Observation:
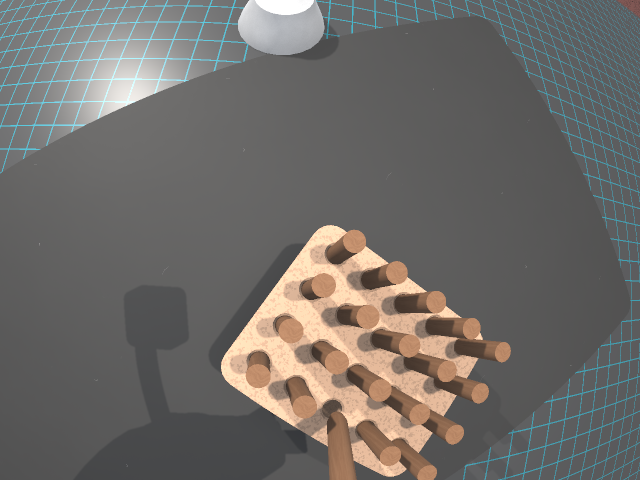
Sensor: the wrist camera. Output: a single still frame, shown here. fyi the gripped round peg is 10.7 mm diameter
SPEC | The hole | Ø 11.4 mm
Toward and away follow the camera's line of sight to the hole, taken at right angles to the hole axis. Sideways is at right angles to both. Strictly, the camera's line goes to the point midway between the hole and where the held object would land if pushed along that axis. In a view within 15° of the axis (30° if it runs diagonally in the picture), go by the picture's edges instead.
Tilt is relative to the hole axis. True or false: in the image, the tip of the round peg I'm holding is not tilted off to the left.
True

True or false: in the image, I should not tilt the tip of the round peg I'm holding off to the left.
False

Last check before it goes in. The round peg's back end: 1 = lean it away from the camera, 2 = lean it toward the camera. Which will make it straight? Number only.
2

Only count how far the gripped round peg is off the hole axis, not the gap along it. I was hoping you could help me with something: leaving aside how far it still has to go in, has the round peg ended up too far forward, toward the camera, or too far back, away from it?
back

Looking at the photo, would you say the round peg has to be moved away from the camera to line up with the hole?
No
